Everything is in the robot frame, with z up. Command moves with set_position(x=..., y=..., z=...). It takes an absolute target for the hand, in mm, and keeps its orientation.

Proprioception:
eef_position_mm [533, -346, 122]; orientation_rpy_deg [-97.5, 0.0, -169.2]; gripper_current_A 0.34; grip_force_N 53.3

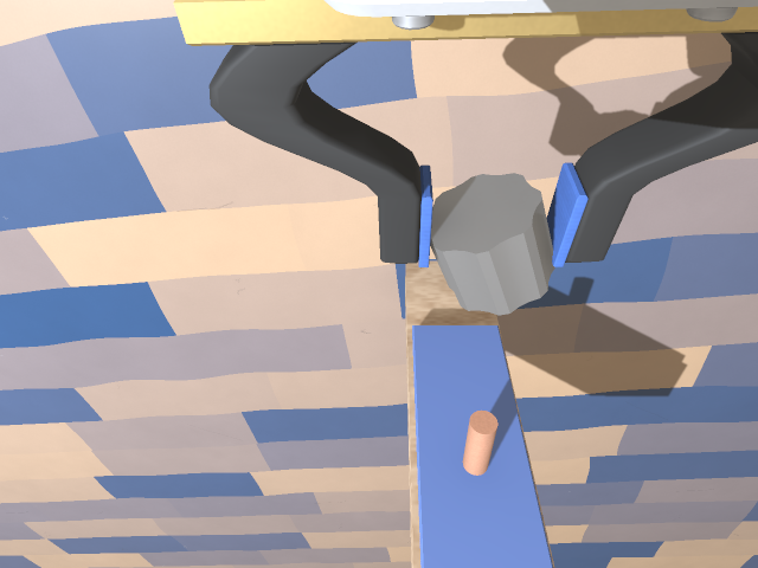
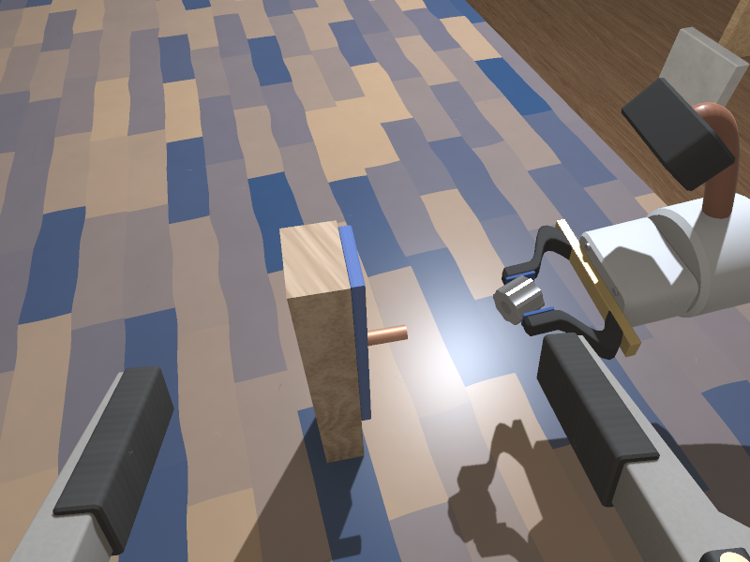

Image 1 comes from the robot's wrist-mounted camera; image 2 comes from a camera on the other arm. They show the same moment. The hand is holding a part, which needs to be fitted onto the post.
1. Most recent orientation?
[-97.5, 0.0, -169.2]

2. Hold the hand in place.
set_position(x=533, y=-346, z=122)
